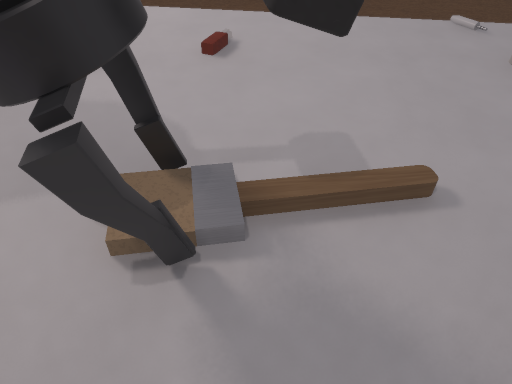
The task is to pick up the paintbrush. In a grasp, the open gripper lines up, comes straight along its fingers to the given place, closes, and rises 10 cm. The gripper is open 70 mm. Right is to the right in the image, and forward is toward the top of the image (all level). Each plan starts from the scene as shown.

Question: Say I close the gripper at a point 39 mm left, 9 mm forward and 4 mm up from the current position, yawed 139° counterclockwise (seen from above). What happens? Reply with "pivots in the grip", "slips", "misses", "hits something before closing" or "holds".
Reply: slips

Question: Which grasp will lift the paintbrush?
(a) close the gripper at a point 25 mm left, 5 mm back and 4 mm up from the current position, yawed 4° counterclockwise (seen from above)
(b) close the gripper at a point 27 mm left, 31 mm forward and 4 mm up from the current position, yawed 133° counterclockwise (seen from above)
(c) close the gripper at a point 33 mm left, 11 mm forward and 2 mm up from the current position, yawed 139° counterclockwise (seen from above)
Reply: (a)

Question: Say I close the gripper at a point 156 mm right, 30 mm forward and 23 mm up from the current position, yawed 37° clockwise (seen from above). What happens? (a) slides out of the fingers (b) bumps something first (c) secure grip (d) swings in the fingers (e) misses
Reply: e

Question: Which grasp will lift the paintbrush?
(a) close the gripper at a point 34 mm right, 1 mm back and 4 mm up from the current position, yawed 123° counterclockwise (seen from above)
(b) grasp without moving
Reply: (b)

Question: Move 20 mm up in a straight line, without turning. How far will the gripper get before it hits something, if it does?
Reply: All the way

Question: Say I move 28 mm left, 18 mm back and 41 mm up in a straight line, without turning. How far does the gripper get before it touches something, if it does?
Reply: All the way

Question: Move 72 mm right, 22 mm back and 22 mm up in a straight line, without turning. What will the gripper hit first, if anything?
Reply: The paintbrush
